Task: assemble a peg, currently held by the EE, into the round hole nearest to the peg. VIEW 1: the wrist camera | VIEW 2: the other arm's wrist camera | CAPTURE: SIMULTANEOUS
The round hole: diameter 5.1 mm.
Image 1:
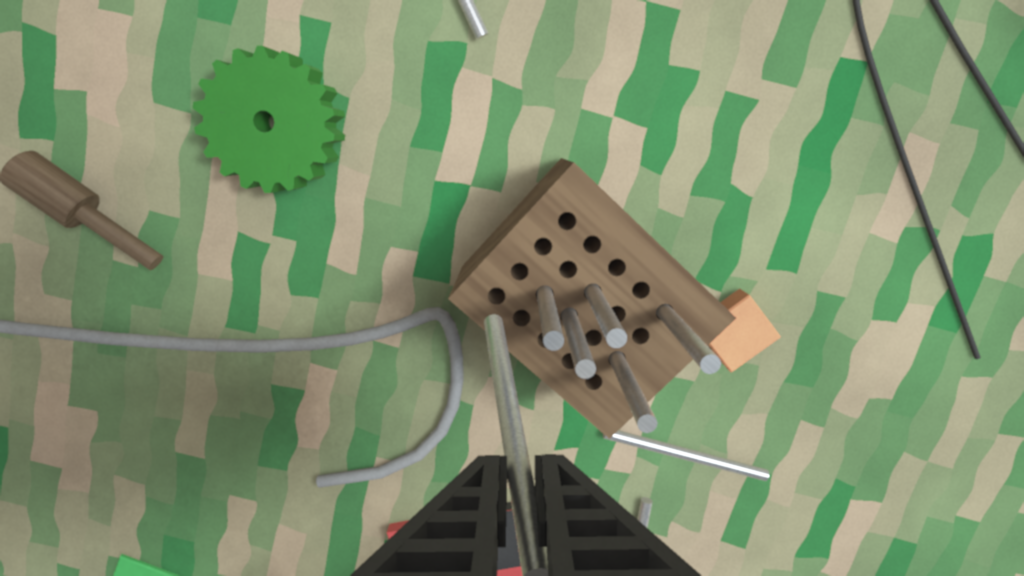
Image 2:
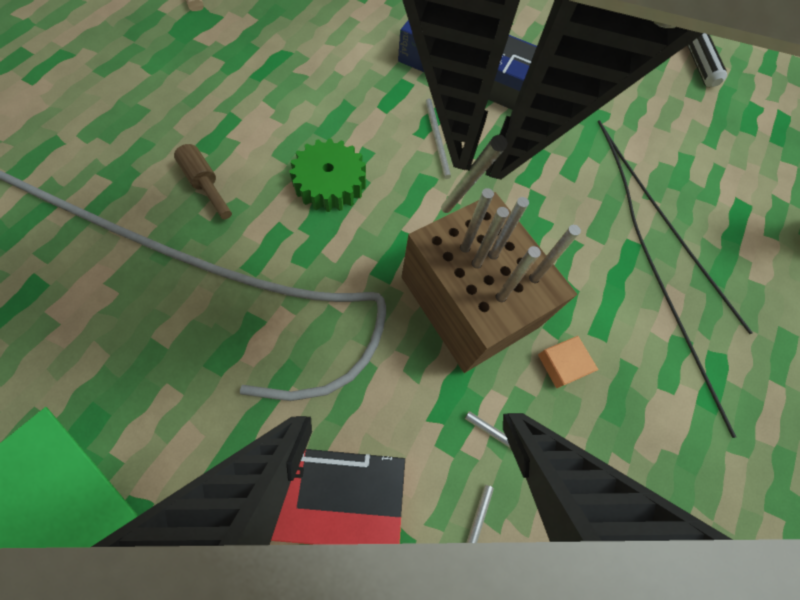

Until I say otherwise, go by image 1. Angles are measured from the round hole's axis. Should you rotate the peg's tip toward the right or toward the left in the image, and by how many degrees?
Toward the right, 8°
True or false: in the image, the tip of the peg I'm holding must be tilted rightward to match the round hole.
True
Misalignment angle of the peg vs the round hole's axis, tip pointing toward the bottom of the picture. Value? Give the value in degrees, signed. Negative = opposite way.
-19
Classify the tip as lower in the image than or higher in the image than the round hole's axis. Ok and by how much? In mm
0 mm
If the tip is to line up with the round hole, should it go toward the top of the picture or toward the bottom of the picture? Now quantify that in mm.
0 mm
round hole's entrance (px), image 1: (496, 296)
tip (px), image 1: (493, 322)
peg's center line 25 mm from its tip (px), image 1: (505, 392)
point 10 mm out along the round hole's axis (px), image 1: (495, 305)
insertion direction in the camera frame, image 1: [0.01, -0.24, 0.97]
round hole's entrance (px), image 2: (436, 240)
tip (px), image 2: (446, 207)
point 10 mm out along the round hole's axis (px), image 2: (440, 229)
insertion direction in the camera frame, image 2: [-0.07, 0.39, 0.92]
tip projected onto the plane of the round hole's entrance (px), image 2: (436, 240)
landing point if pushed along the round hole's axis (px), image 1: (496, 295)
